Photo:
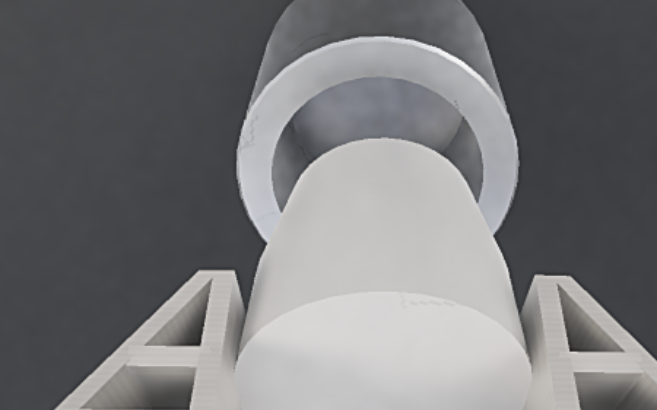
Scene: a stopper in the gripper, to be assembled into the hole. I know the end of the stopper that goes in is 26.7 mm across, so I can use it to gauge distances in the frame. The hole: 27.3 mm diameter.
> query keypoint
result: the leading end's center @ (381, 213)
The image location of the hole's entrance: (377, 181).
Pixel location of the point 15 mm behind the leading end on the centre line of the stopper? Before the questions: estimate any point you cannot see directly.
(381, 310)
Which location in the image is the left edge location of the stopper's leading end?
(291, 214)
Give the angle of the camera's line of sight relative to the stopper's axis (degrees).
41
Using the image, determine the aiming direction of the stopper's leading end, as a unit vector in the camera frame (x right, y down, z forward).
[0.01, -0.78, 0.63]
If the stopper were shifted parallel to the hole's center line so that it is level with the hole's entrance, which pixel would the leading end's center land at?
(380, 167)
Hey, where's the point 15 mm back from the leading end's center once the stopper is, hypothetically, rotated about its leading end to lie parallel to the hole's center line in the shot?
(382, 290)
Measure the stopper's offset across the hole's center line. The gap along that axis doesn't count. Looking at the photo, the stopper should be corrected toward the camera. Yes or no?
No
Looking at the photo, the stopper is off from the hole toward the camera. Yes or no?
Yes
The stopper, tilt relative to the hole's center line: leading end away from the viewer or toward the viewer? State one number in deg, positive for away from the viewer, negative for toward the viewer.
-11
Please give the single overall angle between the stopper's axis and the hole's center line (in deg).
11
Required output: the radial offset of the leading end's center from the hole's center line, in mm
1.9
